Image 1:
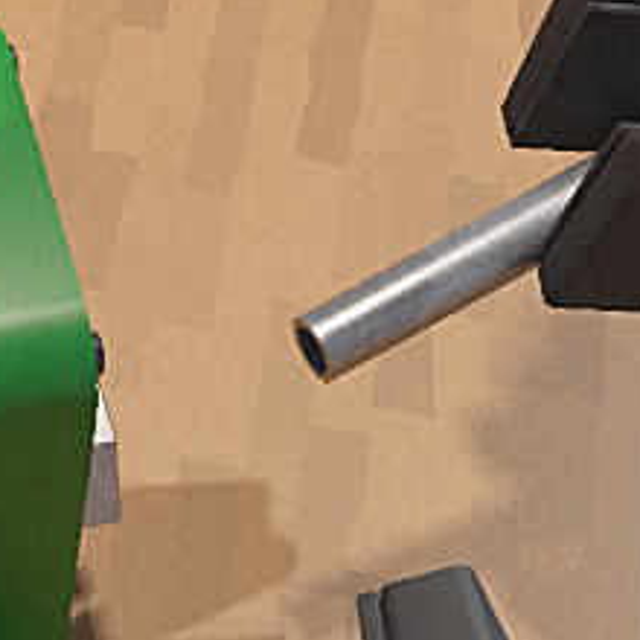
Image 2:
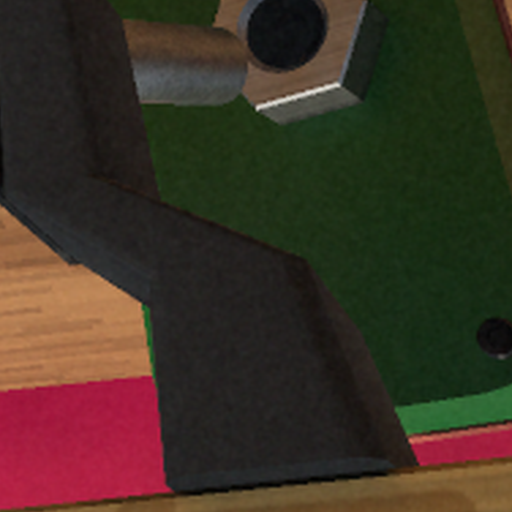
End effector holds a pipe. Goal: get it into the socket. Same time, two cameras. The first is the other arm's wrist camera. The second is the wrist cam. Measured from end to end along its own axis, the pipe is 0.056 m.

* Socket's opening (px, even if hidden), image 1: x=99, y=444
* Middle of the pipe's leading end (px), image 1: x=312, y=350
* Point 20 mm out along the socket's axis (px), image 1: x=254, y=417
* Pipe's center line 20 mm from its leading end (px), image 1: x=454, y=271
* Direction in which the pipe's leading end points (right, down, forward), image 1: [-0.87, 0.48, -0.07]
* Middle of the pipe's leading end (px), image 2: x=215, y=66
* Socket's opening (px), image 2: x=281, y=26
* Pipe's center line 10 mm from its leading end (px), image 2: x=156, y=62
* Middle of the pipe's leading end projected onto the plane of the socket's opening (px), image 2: x=303, y=121
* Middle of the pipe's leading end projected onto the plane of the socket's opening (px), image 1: x=108, y=385
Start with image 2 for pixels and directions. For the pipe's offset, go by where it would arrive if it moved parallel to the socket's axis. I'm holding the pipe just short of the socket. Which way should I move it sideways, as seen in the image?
Left.
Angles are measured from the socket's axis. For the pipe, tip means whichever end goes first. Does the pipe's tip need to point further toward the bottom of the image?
Yes
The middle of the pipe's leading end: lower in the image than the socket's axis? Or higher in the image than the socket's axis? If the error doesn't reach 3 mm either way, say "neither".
Lower
